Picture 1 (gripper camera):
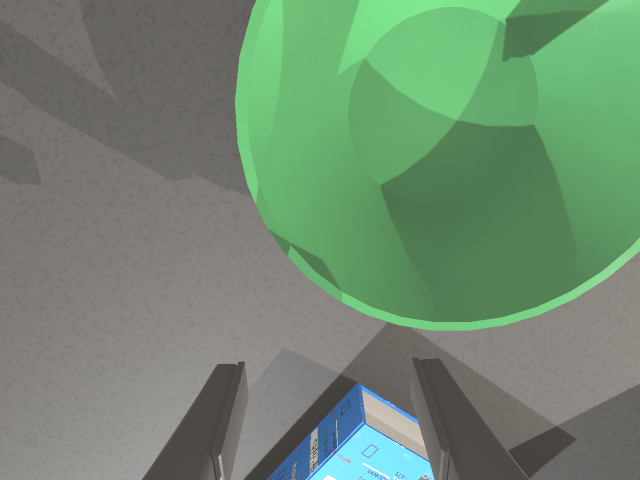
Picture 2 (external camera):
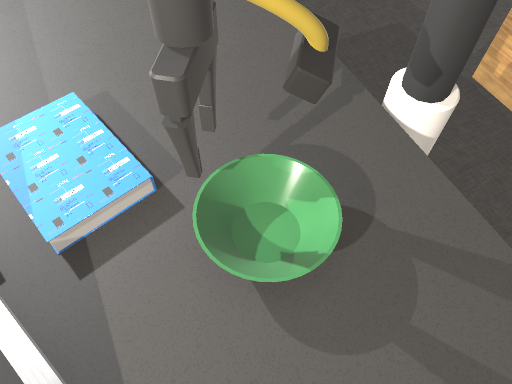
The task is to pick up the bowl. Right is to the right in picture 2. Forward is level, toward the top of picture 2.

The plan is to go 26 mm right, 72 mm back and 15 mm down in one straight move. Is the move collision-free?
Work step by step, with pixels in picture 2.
Path of the gripper's tip: (202, 150) to (225, 219)
Height above the table: 64 mm to 49 mm
Nothing is in the way.
Answer: Yes.
